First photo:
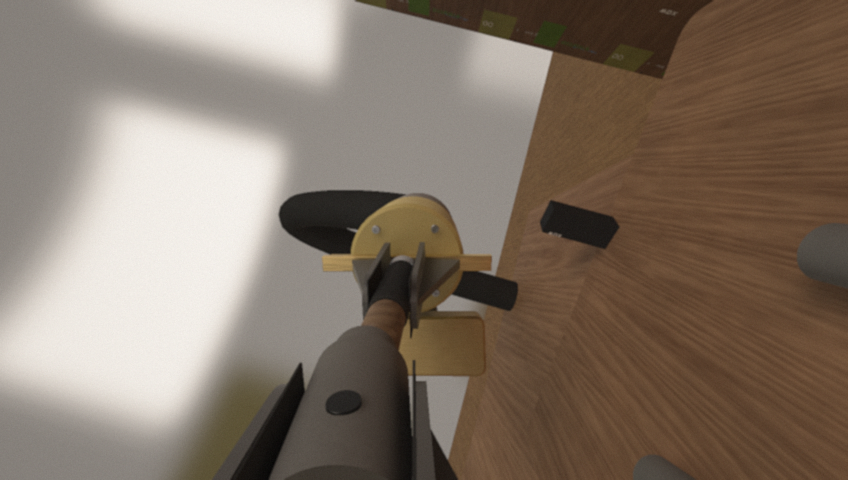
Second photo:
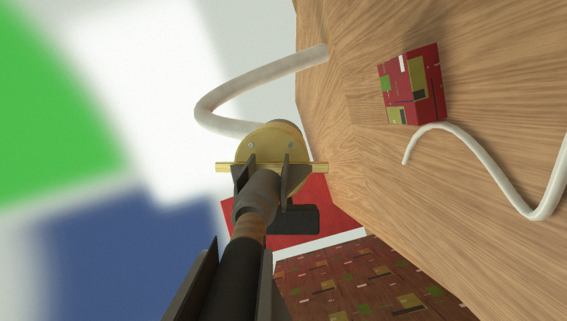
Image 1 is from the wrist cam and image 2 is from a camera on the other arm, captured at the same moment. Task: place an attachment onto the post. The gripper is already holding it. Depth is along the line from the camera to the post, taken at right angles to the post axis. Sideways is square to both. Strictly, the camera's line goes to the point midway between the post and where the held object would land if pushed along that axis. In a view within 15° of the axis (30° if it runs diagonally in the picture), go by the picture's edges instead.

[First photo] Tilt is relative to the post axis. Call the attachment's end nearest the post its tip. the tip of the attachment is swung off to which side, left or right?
left
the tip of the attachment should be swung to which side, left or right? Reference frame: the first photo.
right
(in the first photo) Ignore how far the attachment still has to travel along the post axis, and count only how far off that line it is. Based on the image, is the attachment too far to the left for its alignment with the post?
Yes
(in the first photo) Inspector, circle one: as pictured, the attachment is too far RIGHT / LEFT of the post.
Left
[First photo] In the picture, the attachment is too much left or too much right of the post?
Too much left
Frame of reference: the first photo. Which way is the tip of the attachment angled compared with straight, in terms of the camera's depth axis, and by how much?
Away from the camera, 2°
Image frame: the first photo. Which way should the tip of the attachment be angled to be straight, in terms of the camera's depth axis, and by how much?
Toward the camera, 2°
